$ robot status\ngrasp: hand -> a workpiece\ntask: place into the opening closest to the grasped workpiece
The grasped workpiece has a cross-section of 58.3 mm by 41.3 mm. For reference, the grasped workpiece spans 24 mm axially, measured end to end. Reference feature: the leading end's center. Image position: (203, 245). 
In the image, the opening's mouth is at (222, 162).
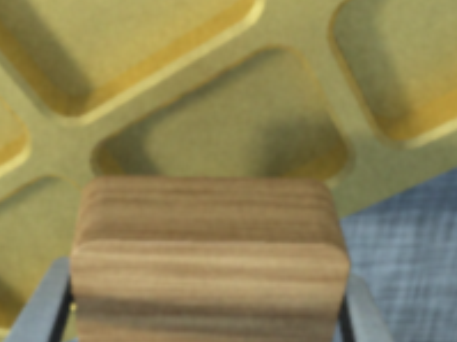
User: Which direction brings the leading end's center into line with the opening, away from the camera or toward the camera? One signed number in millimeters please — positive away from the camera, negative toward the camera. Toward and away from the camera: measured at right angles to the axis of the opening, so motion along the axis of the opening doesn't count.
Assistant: -5.5
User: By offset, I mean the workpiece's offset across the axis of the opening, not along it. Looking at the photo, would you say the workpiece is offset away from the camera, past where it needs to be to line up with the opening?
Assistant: Yes
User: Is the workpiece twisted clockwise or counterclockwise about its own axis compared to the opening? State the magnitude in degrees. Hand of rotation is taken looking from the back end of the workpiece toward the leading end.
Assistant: 33° clockwise
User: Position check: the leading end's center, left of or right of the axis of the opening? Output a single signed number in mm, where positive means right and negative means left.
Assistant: -6.0
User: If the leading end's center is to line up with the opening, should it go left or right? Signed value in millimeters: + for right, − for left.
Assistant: 6.0
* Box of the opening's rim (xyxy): [85, 39, 358, 258]
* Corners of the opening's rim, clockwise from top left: (85, 156), (287, 39), (358, 169), (171, 258)
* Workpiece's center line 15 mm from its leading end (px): (205, 287)
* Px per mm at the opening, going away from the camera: 3.1
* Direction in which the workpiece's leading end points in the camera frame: [0.03, -0.67, 0.74]
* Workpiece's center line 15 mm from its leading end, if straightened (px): (205, 287)
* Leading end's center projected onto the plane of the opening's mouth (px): (201, 181)
